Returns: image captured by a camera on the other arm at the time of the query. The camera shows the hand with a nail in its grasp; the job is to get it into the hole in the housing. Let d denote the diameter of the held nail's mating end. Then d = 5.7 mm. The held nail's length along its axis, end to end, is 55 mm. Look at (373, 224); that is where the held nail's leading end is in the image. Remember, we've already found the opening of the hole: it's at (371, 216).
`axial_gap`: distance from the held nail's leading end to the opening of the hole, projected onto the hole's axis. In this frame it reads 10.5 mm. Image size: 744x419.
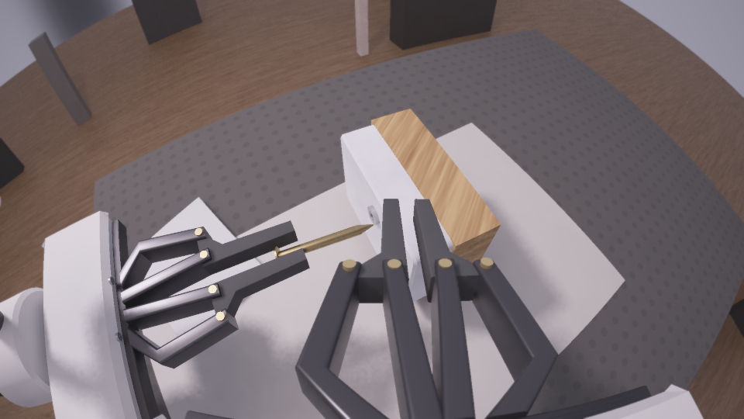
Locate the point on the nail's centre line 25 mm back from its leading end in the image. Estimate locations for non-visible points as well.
(329, 239)
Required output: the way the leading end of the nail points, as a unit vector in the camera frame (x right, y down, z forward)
[0.94, -0.32, 0.05]
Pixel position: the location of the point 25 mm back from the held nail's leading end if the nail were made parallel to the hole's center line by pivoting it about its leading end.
(330, 241)
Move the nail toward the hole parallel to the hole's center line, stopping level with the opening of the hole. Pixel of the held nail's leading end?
(390, 217)
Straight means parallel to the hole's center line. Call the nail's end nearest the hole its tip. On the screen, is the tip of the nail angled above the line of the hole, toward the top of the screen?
No
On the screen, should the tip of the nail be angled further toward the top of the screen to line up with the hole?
Yes
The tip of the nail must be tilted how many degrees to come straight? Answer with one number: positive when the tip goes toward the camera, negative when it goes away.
-10°
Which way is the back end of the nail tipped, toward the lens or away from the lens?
Away from the lens
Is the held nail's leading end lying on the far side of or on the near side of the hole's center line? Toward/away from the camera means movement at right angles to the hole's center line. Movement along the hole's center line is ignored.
Near side
